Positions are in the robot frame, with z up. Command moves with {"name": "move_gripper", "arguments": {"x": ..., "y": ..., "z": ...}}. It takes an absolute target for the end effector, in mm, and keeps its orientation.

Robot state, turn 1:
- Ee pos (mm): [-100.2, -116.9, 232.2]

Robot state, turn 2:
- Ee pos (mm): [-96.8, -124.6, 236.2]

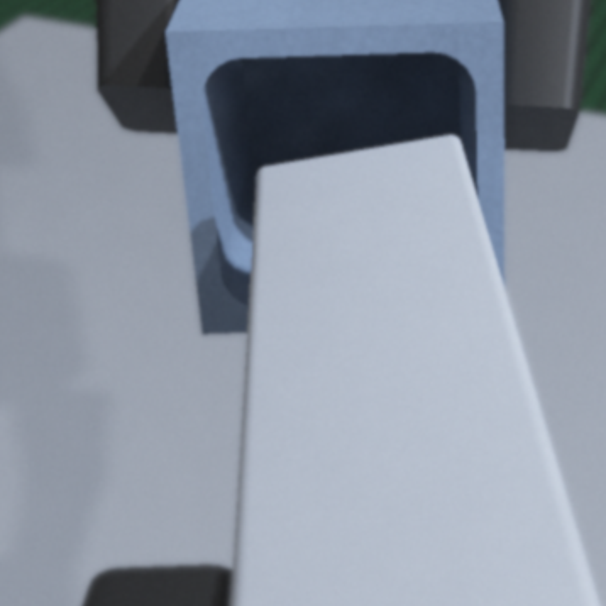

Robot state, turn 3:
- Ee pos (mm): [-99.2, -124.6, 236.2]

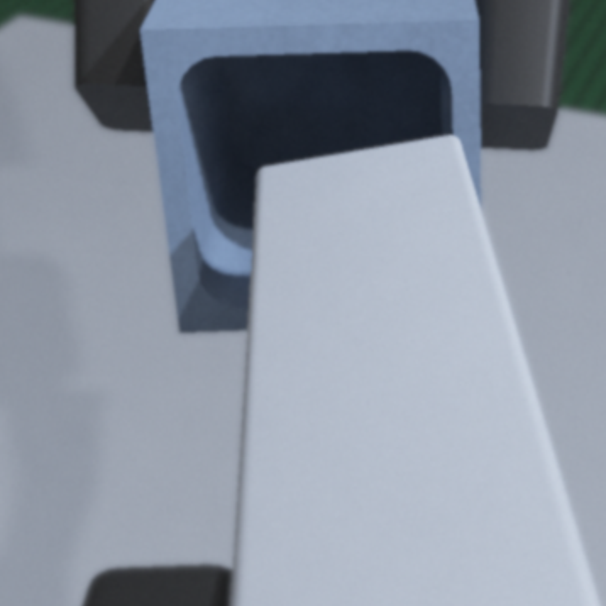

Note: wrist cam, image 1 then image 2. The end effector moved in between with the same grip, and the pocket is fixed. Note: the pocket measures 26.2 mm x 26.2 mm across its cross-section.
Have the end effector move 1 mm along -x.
{"name": "move_gripper", "arguments": {"x": -100.2, "y": -124.6, "z": 236.2}}
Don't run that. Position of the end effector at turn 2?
[-96.8, -124.6, 236.2]
